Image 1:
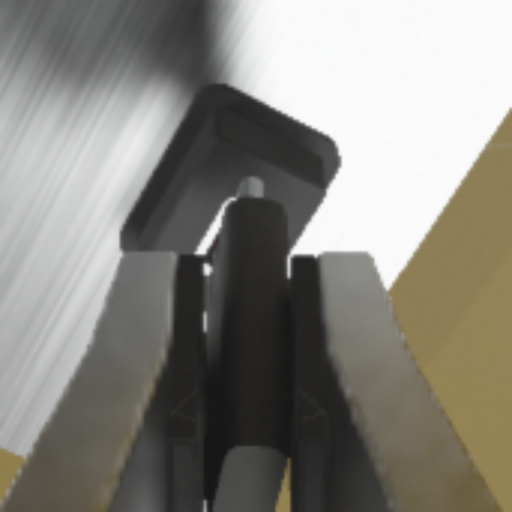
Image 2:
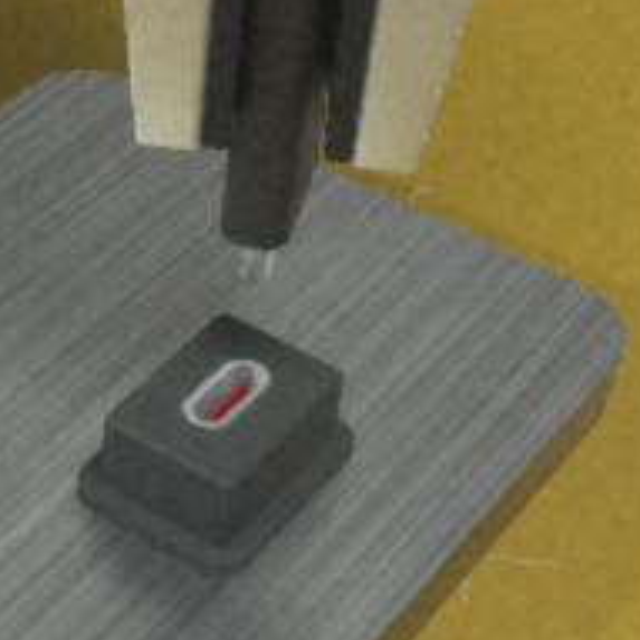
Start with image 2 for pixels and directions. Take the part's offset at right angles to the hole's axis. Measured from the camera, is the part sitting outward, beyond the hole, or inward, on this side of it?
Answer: Outward

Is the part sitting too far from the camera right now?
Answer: Yes

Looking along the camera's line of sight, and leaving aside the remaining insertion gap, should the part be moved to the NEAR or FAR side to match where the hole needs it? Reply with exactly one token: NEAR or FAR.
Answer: NEAR

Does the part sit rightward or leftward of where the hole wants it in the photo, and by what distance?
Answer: Rightward, 1.3 mm

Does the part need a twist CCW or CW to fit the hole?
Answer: It needs an 18° twist CW.

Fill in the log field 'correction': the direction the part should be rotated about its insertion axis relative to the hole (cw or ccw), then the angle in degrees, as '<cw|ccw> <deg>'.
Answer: cw 18

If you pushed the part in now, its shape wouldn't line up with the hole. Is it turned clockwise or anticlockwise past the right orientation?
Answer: It's turned anticlockwise past it.

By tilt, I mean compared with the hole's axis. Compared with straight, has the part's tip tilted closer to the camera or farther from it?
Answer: Farther from the camera.

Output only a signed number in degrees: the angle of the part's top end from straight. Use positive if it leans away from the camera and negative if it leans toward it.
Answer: -9

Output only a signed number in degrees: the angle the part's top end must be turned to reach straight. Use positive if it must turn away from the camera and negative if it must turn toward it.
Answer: 9

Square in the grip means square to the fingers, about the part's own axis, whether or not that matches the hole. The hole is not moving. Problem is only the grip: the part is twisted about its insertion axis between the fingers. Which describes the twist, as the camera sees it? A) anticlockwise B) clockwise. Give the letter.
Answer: B

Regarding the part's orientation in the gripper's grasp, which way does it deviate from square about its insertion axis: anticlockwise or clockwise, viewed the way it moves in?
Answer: Clockwise
